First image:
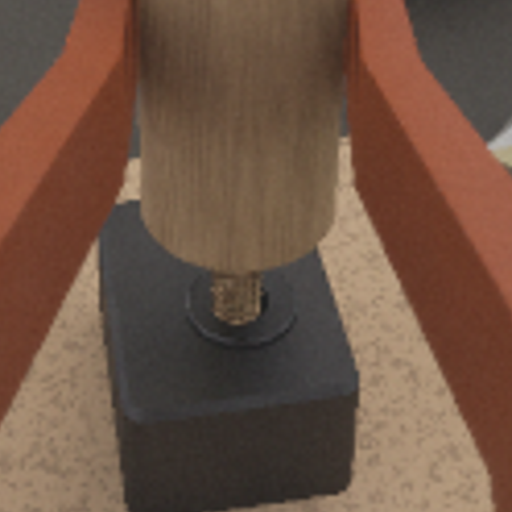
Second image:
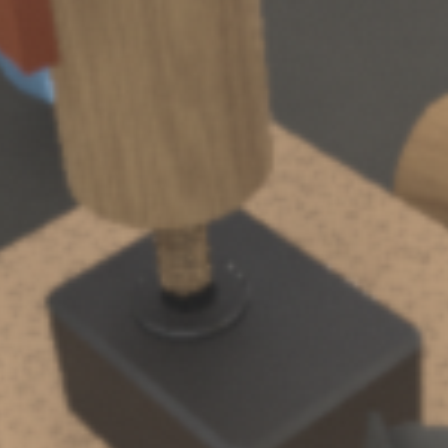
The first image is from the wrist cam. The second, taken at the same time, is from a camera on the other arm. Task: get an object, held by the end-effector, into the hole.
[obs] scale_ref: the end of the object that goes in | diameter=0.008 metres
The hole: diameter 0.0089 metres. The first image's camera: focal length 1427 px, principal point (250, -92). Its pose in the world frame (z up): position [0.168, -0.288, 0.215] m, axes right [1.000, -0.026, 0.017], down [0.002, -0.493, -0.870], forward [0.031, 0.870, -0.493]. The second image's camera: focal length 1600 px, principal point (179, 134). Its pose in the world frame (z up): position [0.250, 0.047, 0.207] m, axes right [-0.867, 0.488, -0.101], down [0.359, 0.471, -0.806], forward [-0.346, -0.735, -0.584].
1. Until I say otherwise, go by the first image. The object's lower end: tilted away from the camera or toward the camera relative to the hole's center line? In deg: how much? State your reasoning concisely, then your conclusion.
If it were straight, the object would be seen about 45° from end-on
It's seen about 45° from end-on
Its top leans 45 - 45 = 0°
Answer: 0°
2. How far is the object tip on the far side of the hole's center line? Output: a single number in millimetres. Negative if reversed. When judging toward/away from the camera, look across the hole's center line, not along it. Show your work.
The first image: lower end at (236, 306), hole at (241, 300)
The second image: lower end at (185, 276), hole at (189, 292)
Let g be the gap along the axis, d the offset away from the first image's camera, and s the offset to the right in the first image
s ≈ -0.8 mm
In the first image it looks -1.0 mm out along the axis: 0.71 g + 0.7 d = -1.0
In the second image it looks 2.5 mm out along the axis: 0.75 g - 0.61 d - 0.26 s = 2.5
Solving: g = 1.0 mm, d = -2.5 mm
Answer: -2.5
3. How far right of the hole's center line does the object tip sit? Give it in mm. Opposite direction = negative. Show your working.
Lower end at (236, 306), hole at (241, 300)
Gap along the axis ≈ 1.0 mm
Pushed straight in, it lands at (236, 311)
Its miss has a component of 5.2 px left
Scale that way ≈ 6.22 px/mm
Offset = 5.2 / 6.22 = 0.8 mm
Answer: -0.8
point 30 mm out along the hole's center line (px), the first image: (244, 153)
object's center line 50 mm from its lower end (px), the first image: (241, 47)
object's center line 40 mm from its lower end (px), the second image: (156, 56)
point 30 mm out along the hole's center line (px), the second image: (168, 132)
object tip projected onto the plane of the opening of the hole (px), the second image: (186, 281)
